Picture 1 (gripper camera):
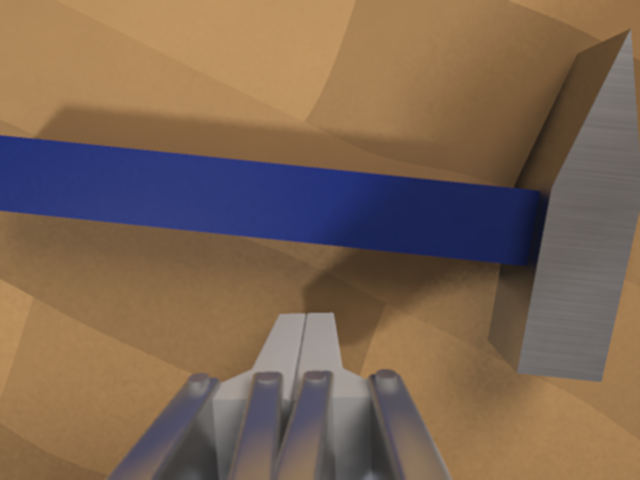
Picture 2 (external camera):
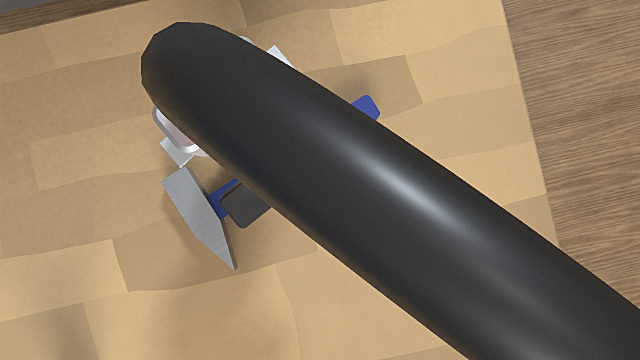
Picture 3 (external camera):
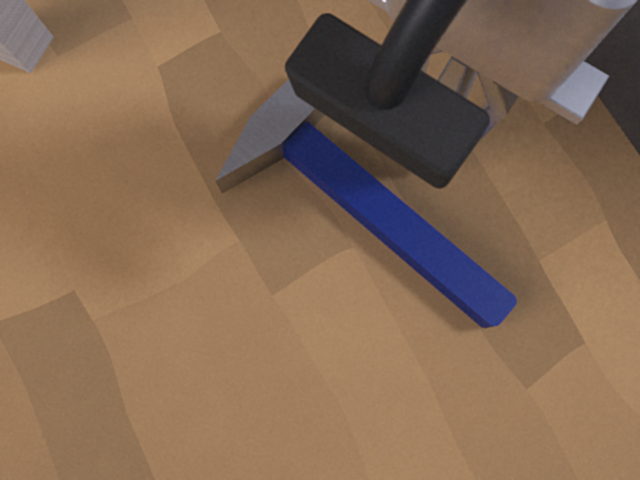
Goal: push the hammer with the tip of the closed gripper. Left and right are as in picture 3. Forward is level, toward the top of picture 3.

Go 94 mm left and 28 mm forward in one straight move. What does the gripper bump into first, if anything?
The hammer
